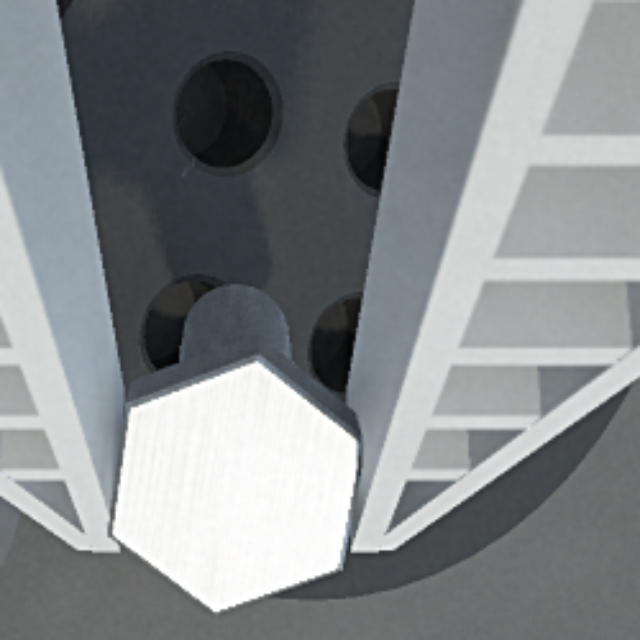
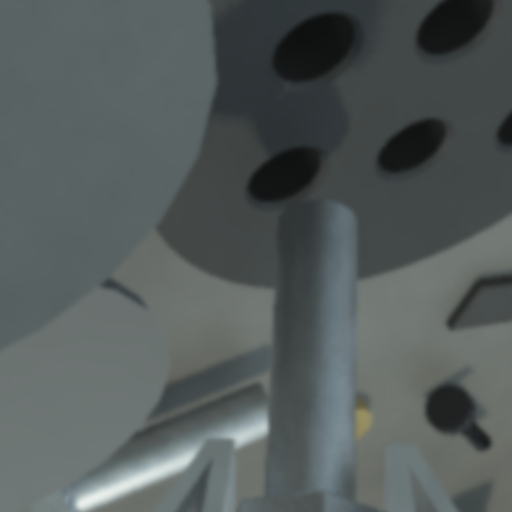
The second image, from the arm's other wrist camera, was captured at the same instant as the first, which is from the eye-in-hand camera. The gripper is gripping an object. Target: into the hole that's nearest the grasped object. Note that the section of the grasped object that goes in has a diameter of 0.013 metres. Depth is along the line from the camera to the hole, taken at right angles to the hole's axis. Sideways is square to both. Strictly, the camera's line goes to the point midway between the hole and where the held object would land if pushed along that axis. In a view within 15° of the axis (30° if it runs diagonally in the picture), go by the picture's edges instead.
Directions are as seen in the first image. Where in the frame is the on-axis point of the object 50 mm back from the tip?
x=235, y=452
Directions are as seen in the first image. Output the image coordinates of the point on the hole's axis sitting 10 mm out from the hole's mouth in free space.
x=227, y=349
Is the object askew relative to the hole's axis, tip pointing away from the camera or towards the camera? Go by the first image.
Away
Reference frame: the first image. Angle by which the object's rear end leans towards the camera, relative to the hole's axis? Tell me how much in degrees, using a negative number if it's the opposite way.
+23
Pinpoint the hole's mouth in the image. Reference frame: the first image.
x=194, y=333
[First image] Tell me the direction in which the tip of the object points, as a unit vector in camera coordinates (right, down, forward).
[0.00, -0.30, 0.95]
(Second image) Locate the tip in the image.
x=317, y=223
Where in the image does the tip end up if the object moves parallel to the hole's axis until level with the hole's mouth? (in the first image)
x=195, y=318
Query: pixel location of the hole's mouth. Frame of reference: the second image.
x=287, y=179
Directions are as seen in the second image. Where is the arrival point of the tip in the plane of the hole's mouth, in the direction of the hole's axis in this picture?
x=288, y=171
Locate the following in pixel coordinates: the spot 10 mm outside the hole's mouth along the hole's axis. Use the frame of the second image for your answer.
x=311, y=223
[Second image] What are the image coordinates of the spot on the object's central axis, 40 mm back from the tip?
x=311, y=444
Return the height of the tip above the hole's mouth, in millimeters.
12 mm
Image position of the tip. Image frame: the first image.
x=235, y=336
